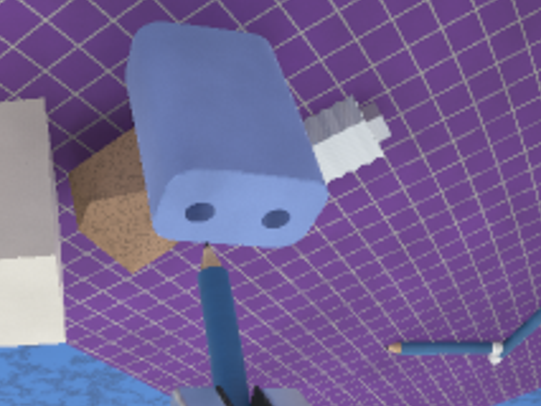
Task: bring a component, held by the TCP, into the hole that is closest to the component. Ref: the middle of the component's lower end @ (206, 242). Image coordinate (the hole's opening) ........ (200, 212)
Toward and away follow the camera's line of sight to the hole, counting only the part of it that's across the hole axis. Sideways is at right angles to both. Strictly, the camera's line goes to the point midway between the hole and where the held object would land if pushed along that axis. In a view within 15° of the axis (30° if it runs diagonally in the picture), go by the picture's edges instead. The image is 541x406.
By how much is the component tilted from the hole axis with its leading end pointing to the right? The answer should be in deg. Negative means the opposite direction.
0
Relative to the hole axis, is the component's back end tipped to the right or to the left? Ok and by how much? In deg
0°
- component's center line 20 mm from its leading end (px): (217, 303)
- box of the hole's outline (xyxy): [184, 202, 215, 222]
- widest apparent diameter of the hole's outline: 31 px
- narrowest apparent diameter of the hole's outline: 19 px
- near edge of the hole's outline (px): (197, 203)
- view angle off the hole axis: 53°
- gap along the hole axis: 10.6 mm
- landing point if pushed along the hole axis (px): (200, 212)
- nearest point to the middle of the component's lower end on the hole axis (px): (206, 242)
